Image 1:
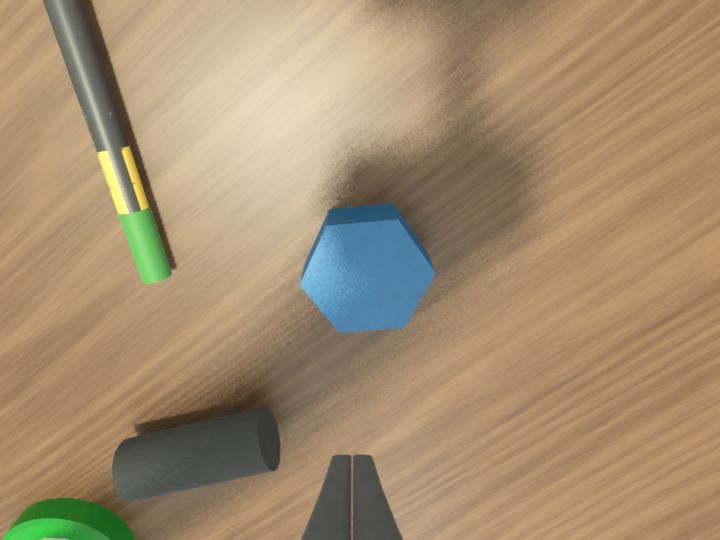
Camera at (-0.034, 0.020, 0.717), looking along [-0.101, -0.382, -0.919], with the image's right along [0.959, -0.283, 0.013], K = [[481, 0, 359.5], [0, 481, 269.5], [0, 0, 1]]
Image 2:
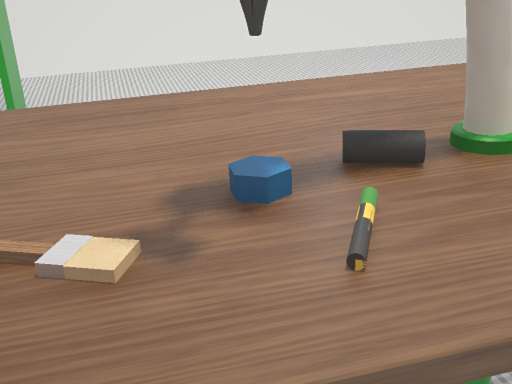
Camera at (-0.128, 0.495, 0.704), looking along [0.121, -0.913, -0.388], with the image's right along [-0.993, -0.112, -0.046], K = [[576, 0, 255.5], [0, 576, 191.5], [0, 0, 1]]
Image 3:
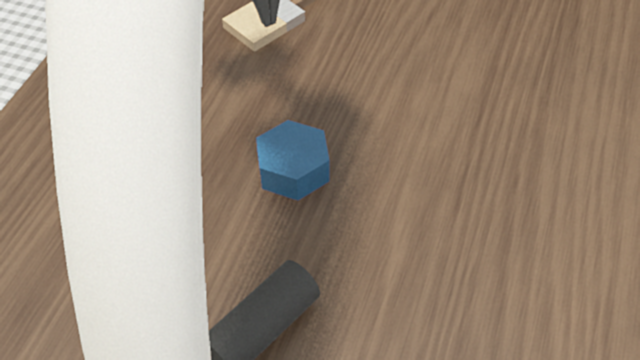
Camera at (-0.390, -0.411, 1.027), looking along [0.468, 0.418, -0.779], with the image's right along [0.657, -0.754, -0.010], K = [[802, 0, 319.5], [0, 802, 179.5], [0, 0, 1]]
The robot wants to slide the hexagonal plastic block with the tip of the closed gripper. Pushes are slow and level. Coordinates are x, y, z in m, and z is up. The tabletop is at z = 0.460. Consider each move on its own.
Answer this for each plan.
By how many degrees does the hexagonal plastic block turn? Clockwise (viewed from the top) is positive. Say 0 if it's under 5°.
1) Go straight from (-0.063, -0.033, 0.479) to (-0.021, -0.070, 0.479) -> 23
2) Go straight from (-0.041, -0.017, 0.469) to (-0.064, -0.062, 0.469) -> -8
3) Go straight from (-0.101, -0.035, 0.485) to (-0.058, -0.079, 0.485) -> 0
